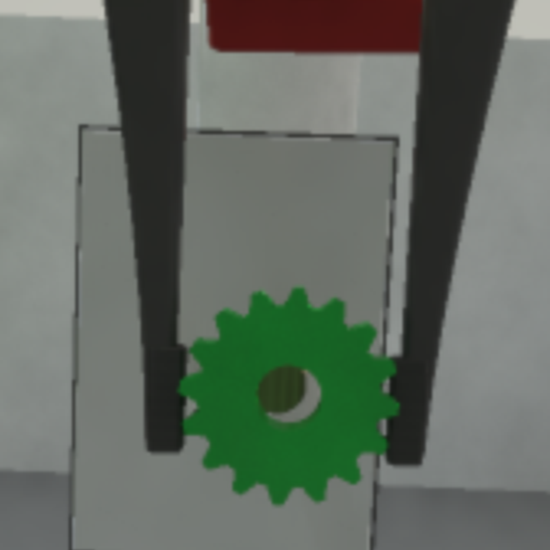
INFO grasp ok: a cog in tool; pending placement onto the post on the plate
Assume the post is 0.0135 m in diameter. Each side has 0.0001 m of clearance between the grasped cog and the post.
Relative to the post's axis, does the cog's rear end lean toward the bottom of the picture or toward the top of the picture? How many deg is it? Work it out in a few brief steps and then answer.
Leading end at [289, 391]
10 mm back along its center line: [288, 397]
If it were straight, that would be at [288, 397]
The difference has a component of 0.0 px toward the bottom of the picture
At about 4.76 px/mm, that's 0.0 / 4.76 = 0.0 mm
Its rear end leans asin(0.0 / 10) = 0° that way
Final answer: 0°
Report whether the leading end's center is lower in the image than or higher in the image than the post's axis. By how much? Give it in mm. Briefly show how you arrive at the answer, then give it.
Leading end at [289, 391], post at [277, 384]
Gap along the axis ≈ 10.3 mm
Pushed straight on, it lands at [289, 385]
Its miss has a component of 0.9 px toward the bottom of the picture
Scale that way ≈ 4.37 px/mm
Offset = 0.9 / 4.37 = 0.2 mm
Final answer: lower, 0.2 mm
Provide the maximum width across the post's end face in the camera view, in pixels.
59 px
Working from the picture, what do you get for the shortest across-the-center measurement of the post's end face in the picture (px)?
58 px
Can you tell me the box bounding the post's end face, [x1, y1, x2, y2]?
[247, 355, 306, 413]
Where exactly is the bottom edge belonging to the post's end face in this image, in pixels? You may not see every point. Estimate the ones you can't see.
[277, 413]
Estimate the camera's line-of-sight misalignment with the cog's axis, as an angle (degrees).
7°
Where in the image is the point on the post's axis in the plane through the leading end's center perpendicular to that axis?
[276, 390]
